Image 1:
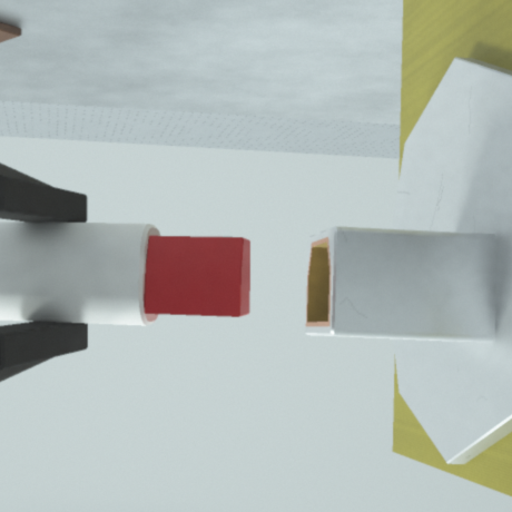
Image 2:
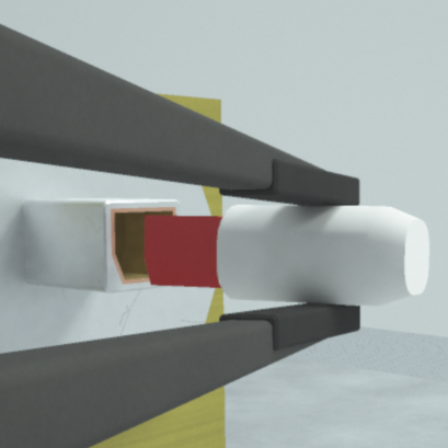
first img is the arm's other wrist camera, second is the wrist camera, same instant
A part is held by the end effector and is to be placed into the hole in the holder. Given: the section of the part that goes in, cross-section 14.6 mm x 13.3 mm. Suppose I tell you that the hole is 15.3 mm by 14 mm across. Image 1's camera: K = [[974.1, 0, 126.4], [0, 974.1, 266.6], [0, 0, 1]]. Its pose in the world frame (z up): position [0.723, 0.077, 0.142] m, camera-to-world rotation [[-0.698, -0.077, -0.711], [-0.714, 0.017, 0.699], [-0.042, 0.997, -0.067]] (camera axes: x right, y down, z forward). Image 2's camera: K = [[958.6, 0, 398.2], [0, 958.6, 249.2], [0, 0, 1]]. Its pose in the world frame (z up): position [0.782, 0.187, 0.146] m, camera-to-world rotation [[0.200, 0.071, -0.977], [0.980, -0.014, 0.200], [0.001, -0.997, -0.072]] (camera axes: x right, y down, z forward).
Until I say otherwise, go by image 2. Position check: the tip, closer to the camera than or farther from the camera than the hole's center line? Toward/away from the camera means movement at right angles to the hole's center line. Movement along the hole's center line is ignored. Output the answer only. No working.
Closer

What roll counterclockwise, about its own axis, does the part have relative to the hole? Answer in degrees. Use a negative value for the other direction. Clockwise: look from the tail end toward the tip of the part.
-3

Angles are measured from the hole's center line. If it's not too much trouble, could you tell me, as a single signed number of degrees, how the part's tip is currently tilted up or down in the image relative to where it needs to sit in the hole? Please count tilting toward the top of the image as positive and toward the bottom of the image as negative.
-2°

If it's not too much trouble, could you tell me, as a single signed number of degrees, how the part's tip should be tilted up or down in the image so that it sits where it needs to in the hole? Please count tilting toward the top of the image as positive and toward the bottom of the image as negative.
+2°

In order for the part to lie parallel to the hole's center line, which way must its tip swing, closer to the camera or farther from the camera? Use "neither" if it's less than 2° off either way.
Farther

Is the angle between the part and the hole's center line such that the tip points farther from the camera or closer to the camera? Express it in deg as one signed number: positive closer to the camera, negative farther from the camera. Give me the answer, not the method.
16

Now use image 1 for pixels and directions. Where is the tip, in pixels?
[246, 277]

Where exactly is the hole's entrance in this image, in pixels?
[318, 283]

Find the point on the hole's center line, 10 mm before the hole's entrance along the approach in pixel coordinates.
[263, 280]

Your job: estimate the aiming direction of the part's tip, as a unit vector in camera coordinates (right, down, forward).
[0.97, 0.02, -0.23]

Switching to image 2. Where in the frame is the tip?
[165, 250]

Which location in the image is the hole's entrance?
[145, 245]

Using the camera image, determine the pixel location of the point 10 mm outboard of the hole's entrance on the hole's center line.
[177, 246]

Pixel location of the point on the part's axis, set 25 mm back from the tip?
[280, 253]

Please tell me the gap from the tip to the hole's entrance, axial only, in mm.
14.4

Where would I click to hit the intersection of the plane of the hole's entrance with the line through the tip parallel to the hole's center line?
[118, 247]

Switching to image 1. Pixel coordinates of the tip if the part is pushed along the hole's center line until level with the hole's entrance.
[328, 280]
